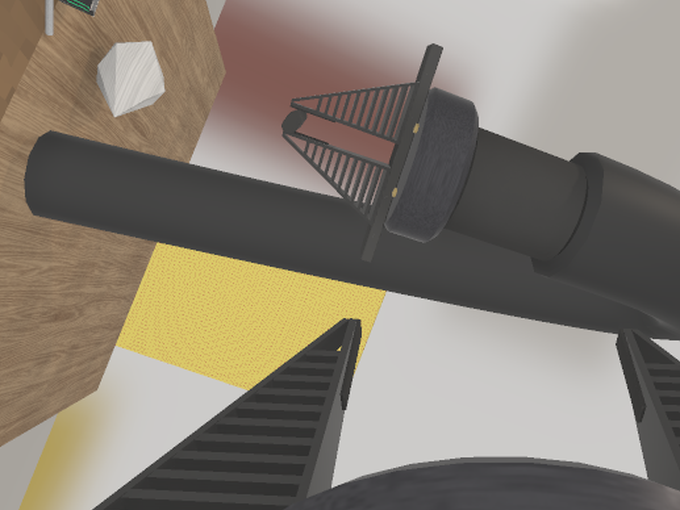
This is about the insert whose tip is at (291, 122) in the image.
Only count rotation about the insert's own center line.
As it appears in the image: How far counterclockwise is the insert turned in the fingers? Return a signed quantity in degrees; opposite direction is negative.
-19
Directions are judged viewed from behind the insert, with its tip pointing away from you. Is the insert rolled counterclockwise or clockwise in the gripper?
Counterclockwise
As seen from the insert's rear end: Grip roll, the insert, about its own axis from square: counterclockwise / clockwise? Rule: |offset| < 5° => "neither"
Counterclockwise
